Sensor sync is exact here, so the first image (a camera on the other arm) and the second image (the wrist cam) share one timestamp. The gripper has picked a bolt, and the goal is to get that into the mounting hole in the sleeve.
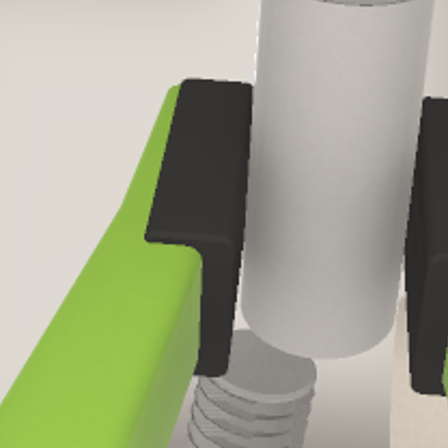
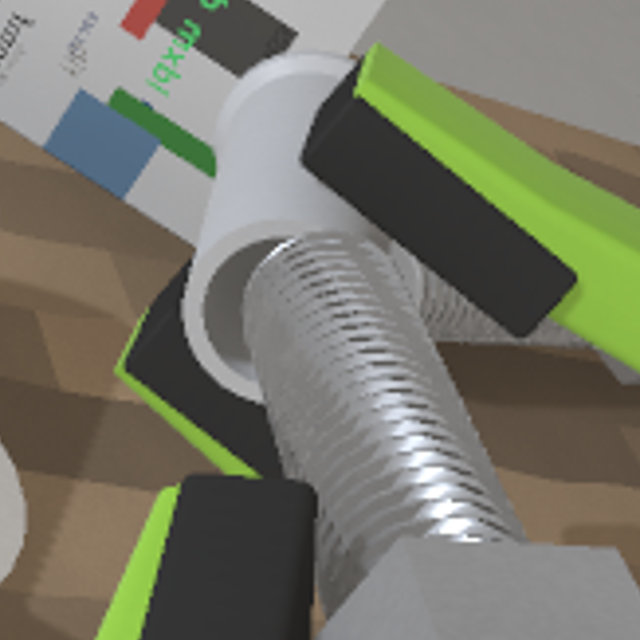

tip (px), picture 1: x=260, y=360
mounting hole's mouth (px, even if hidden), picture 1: x=318, y=304
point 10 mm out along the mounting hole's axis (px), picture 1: x=312, y=364
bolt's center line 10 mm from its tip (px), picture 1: x=247, y=425
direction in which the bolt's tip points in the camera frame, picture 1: [0.19, -0.95, -0.23]
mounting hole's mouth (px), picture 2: x=284, y=314
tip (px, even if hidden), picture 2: x=323, y=304
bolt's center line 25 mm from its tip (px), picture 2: x=368, y=423
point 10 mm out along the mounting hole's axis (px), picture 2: x=278, y=356
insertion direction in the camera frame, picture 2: [0.00, -0.34, 0.94]
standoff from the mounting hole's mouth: 10.0 mm
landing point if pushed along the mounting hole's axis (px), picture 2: x=328, y=264
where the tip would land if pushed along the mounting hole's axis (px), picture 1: x=265, y=299
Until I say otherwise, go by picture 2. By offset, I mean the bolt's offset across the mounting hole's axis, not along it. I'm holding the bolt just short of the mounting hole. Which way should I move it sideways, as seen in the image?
Left.
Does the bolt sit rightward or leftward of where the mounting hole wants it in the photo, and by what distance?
Rightward, 3.6 mm
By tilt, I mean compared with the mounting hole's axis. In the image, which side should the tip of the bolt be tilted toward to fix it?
Right
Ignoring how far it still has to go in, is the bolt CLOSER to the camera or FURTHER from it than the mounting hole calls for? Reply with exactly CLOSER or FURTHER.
CLOSER
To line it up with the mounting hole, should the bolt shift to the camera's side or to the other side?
the other side
